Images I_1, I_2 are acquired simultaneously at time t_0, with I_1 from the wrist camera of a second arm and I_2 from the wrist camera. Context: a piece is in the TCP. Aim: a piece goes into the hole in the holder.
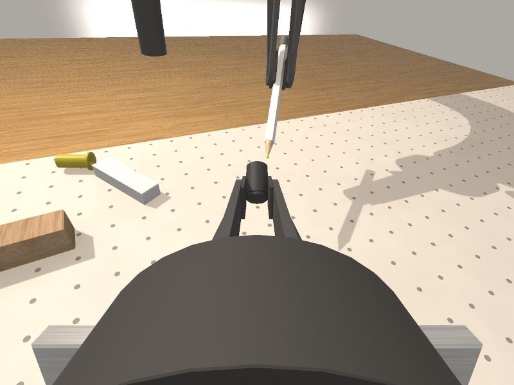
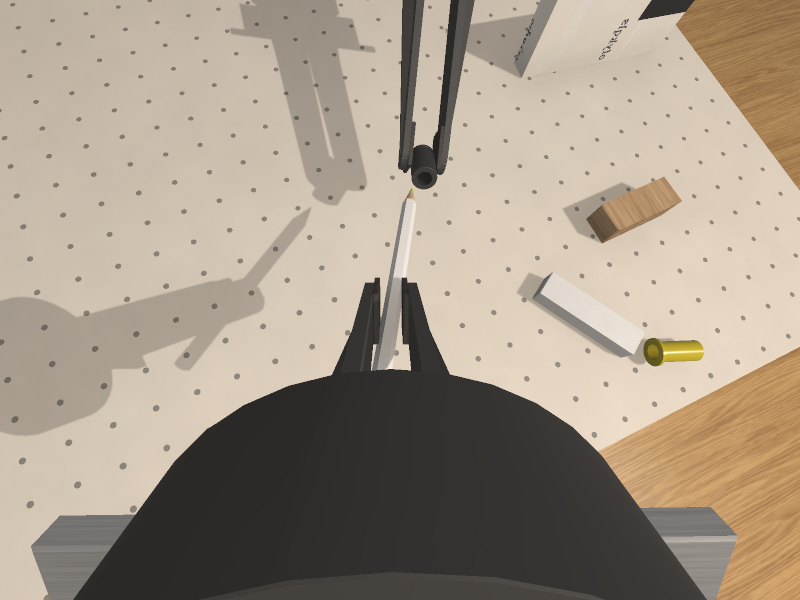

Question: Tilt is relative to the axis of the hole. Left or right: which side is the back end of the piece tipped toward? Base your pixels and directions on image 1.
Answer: Right
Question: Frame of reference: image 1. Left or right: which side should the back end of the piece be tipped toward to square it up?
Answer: Left
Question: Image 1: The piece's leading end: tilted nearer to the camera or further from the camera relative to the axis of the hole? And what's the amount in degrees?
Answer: Nearer, 2.0 degrees
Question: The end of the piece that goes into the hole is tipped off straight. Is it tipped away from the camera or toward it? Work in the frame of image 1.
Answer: toward
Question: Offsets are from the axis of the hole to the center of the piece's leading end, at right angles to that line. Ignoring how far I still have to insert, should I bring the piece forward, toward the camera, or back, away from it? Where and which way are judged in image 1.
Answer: I should bring it forward.
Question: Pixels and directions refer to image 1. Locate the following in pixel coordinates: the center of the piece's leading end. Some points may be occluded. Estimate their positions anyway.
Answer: (267, 157)
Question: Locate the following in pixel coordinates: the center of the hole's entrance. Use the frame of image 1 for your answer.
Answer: (256, 166)
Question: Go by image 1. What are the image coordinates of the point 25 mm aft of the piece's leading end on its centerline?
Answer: (270, 131)
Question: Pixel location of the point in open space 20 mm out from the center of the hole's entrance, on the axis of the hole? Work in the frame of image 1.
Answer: (256, 143)
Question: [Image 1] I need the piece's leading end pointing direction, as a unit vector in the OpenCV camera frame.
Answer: [-0.14, 0.88, -0.46]
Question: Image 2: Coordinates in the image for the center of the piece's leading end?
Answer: (412, 188)
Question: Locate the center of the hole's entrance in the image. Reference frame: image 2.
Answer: (424, 178)
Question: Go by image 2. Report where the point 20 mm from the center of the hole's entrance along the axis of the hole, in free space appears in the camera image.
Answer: (426, 199)
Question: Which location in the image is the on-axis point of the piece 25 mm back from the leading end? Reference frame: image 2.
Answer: (407, 216)
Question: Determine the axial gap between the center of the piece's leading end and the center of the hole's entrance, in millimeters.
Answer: 8.6 mm
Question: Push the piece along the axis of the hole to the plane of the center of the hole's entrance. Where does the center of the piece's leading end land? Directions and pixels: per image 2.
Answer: (411, 179)
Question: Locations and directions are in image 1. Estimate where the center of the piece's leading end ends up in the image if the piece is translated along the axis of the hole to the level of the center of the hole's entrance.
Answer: (267, 167)
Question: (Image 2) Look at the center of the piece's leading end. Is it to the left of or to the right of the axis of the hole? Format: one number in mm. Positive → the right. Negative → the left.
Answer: -7.6
